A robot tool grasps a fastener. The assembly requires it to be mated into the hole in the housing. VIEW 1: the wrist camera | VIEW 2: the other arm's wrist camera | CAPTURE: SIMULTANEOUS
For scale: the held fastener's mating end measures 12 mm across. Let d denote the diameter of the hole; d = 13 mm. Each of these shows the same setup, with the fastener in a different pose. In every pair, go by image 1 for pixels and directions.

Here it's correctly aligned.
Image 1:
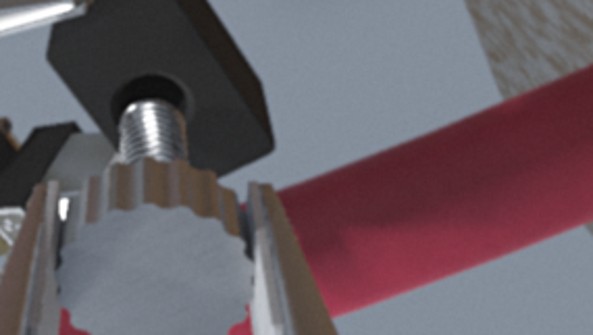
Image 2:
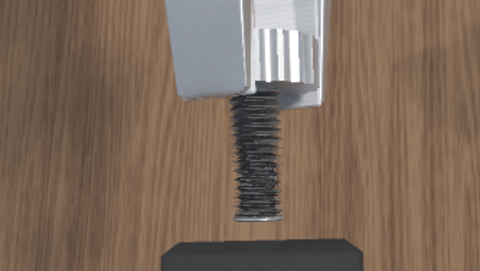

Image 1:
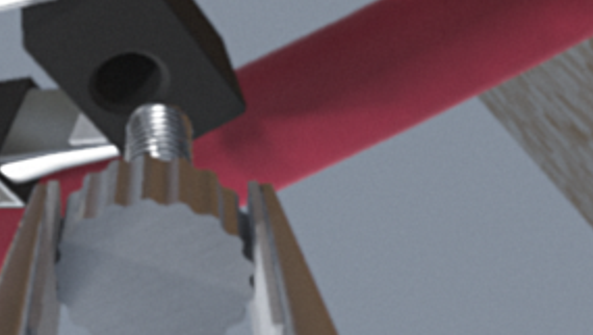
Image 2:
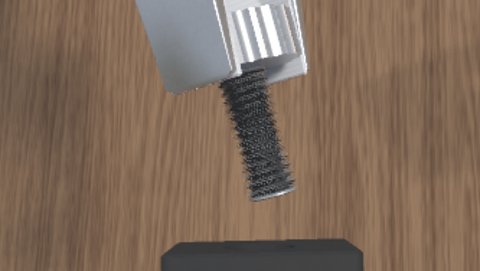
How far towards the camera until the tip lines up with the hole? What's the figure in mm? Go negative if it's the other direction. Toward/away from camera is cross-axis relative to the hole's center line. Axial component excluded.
2.4
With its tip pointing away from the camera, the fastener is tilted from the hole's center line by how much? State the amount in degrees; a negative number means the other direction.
11

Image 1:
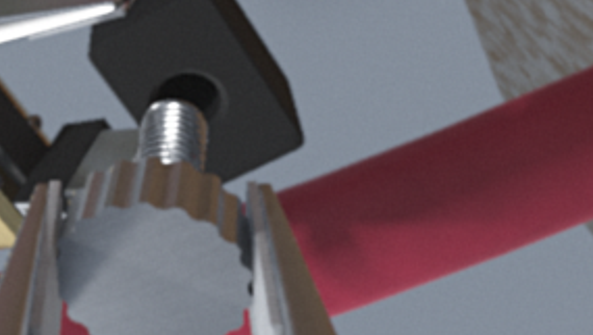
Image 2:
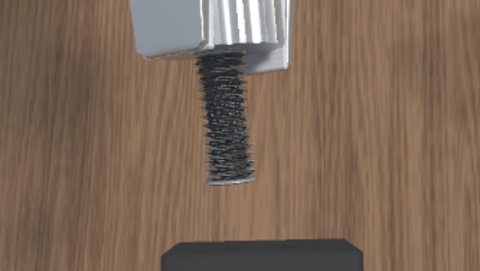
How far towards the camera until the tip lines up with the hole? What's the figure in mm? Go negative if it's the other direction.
-5.0

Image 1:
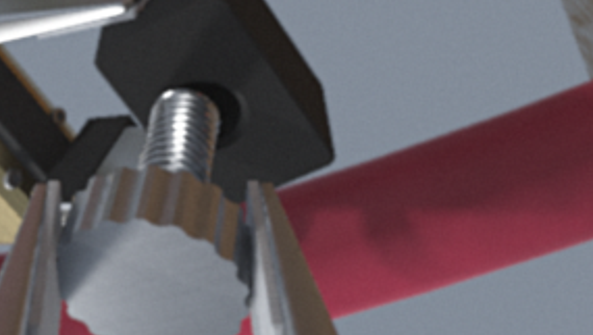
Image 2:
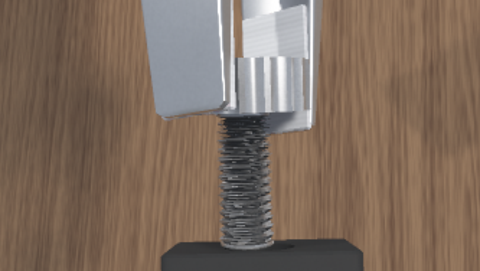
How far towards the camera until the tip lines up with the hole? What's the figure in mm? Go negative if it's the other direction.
-0.9
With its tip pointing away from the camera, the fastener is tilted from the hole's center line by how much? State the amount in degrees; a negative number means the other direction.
-4

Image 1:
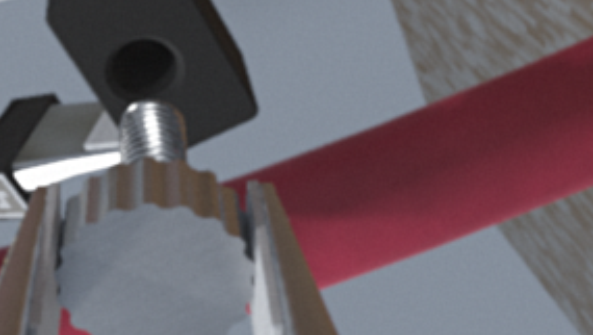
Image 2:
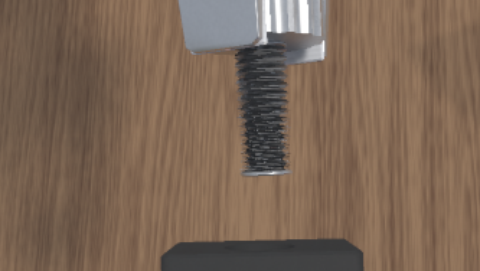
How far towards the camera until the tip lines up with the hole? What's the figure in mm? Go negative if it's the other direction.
2.0
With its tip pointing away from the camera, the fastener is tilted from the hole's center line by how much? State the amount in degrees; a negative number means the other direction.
0

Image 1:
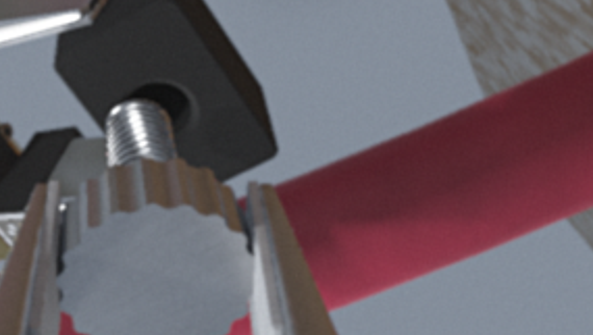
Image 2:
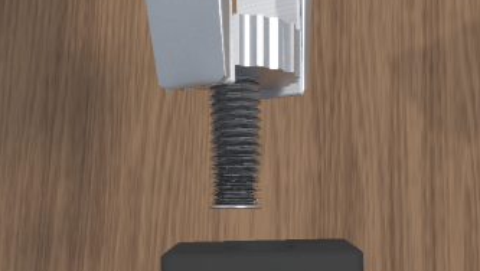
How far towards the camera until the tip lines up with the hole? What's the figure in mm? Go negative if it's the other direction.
-3.6
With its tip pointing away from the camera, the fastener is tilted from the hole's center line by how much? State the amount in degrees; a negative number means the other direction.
0
